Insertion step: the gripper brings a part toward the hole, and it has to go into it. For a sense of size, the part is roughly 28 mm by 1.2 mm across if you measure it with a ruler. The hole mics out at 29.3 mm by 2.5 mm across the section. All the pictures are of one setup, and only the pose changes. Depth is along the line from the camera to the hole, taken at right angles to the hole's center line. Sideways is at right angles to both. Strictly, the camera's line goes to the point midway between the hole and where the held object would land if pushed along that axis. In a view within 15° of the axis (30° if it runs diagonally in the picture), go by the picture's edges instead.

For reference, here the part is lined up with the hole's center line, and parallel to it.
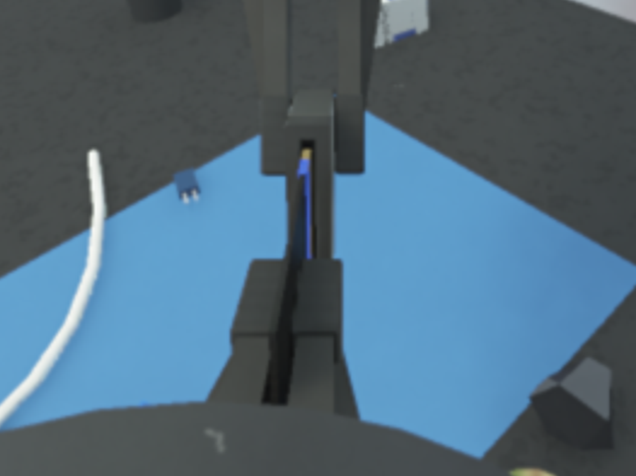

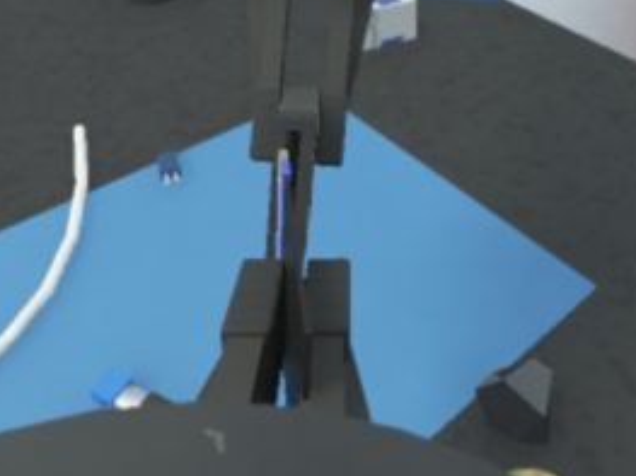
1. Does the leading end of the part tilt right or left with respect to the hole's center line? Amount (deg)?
left, 8.9°
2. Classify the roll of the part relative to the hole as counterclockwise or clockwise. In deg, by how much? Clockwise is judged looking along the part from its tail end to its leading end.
counterclockwise, 2.9°
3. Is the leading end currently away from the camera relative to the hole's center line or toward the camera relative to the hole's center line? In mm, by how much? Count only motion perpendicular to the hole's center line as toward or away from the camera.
toward, 4 mm
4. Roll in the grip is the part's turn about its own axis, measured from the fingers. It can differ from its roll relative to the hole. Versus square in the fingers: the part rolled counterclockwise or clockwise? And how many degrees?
clockwise, 2.7°
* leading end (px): (281, 224)
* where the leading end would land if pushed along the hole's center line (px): (290, 183)
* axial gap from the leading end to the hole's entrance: 17 mm

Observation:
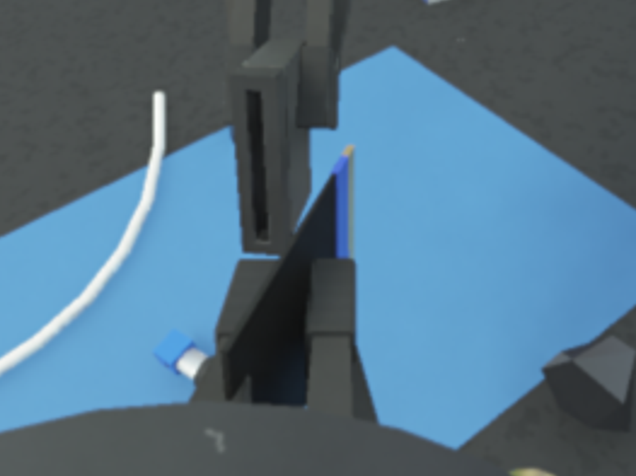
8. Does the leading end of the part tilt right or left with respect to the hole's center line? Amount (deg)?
right, 5.2°
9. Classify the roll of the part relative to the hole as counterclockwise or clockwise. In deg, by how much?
0.0°
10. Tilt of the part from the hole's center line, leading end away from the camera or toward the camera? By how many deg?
toward, 2.3°
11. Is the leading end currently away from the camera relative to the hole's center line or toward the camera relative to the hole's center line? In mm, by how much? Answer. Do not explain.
0 mm
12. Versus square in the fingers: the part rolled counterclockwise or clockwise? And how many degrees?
counterclockwise, 0.4°
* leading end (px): (351, 218)
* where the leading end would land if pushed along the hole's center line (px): (352, 213)
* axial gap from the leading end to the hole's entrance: 2 mm

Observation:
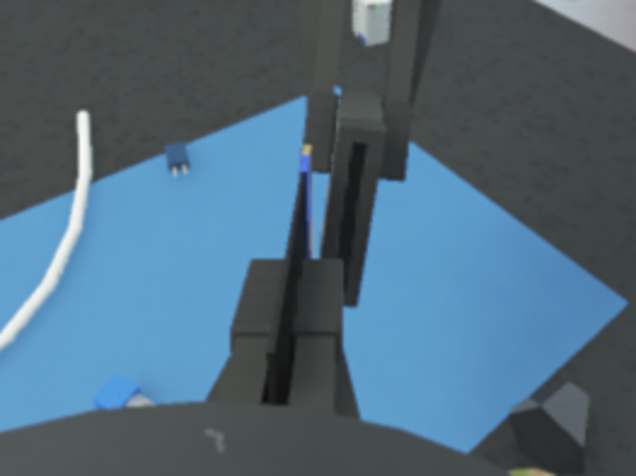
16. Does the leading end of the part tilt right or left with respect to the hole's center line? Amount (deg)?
right, 0.1°
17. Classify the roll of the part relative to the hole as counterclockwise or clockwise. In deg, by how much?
counterclockwise, 7.7°
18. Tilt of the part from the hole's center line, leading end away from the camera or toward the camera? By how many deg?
toward, 2.6°
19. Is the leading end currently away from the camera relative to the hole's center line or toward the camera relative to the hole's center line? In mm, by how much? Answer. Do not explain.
0 mm
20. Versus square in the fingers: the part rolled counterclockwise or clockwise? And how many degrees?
0.0°
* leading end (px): (309, 218)
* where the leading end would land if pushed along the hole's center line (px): (309, 216)
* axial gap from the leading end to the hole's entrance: 1 mm

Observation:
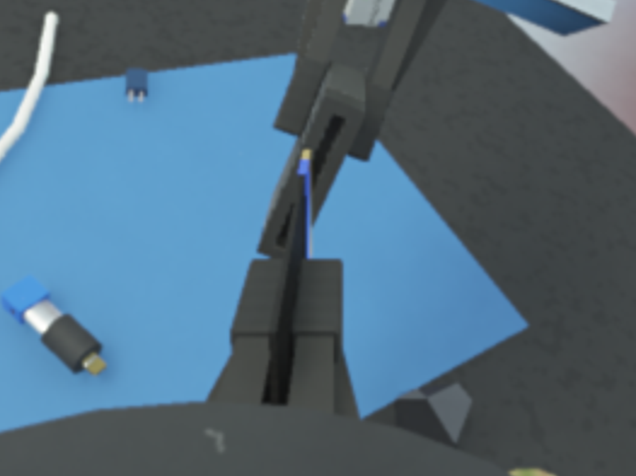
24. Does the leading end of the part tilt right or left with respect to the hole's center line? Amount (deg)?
left, 0.5°
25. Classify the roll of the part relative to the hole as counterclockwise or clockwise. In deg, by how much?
counterclockwise, 23.0°
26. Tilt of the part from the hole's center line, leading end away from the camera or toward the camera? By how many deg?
away, 3.2°
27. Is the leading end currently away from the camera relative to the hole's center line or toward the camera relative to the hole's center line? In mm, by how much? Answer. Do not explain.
away, 3 mm
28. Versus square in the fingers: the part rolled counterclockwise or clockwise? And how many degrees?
0.0°
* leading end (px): (307, 225)
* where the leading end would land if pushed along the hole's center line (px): (311, 202)
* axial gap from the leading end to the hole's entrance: 8 mm

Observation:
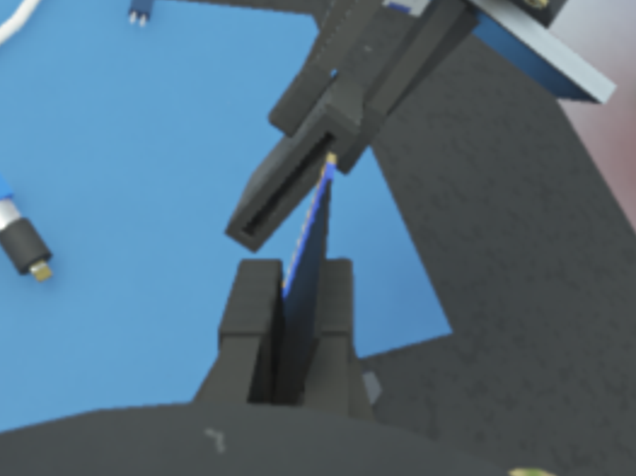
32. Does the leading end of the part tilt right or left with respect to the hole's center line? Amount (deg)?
left, 3.0°
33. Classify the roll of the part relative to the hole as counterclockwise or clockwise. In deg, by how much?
counterclockwise, 19.6°
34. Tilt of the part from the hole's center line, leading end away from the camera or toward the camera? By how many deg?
away, 7.6°
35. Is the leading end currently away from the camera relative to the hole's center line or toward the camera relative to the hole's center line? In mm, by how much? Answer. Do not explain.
toward, 2 mm
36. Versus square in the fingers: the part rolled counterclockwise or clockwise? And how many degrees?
clockwise, 18.0°
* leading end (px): (307, 225)
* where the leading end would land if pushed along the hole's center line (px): (318, 185)
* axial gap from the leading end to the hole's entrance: 13 mm

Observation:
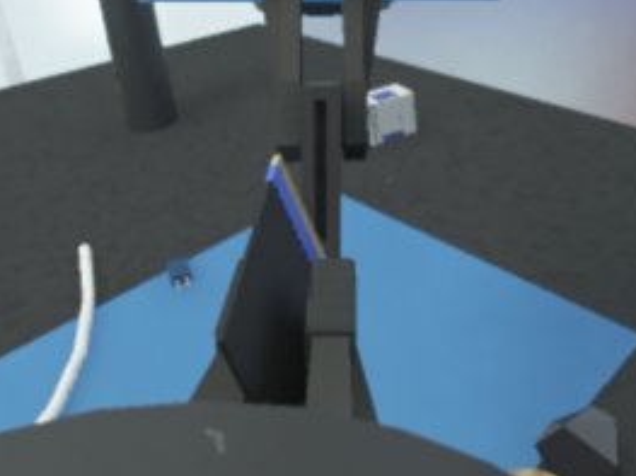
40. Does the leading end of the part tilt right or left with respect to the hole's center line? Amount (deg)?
right, 1.3°
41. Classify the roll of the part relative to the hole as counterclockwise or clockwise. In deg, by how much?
counterclockwise, 21.6°
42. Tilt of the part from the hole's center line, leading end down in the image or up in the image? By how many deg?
up, 13.4°
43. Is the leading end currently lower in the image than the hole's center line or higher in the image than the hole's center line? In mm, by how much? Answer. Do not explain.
lower, 6 mm
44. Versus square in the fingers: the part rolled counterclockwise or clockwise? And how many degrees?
counterclockwise, 21.6°
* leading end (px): (308, 225)
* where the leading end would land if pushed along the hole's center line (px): (312, 204)
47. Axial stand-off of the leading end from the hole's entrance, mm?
Can't tell exactly from nearly end-on: roughly 6 to 19 mm. A look from the side would settle it.

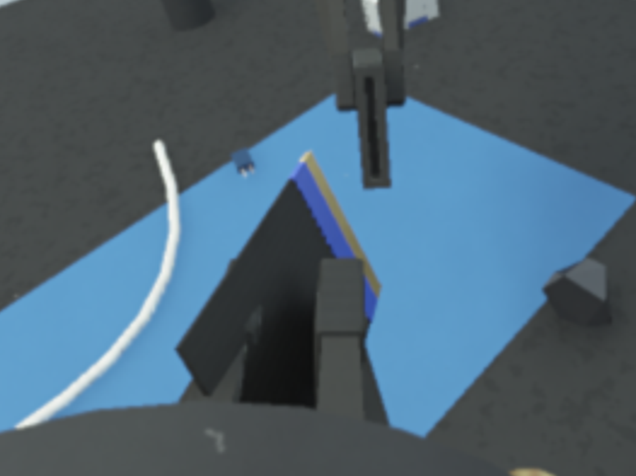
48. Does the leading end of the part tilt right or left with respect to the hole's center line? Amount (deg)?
right, 11.9°
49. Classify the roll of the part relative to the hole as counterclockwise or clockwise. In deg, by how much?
counterclockwise, 21.7°
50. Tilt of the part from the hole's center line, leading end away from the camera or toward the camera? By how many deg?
toward, 2.3°
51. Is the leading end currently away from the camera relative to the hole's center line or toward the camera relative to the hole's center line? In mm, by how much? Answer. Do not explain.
toward, 5 mm
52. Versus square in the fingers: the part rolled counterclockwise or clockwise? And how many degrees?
counterclockwise, 26.6°
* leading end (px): (344, 221)
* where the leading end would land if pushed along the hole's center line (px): (346, 113)
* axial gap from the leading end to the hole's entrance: 61 mm
